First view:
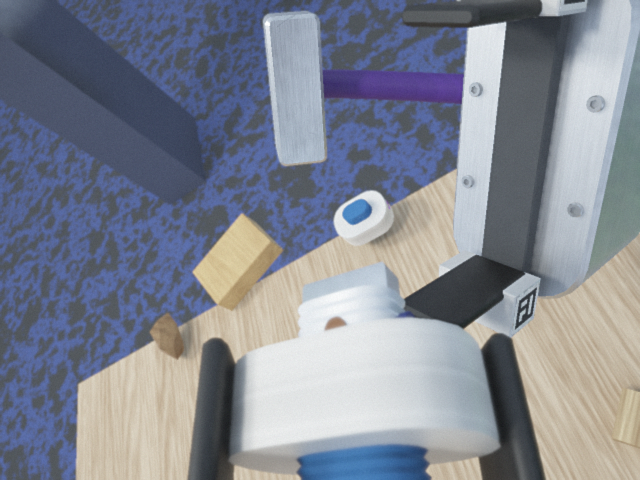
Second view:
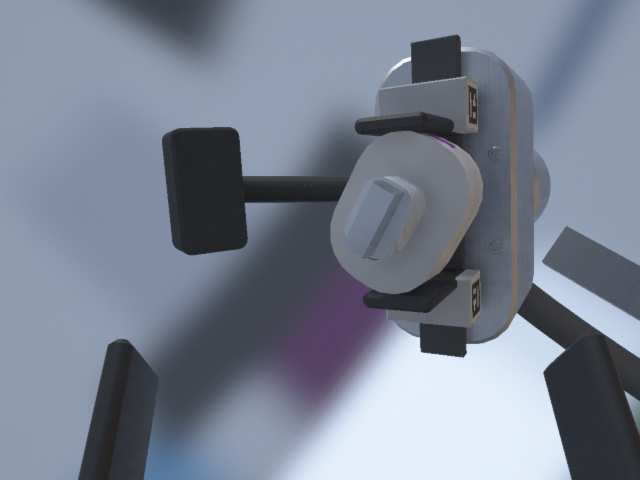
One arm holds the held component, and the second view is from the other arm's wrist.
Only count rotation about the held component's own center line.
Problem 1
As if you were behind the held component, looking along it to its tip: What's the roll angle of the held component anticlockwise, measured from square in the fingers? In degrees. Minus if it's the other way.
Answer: 30.6
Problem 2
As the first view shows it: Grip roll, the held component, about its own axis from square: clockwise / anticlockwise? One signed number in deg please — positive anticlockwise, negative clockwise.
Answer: 30.6
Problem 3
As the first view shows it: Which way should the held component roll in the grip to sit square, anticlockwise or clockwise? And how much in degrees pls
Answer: 30.6° clockwise
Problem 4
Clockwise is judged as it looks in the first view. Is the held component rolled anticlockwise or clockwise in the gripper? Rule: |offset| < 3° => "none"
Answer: anticlockwise
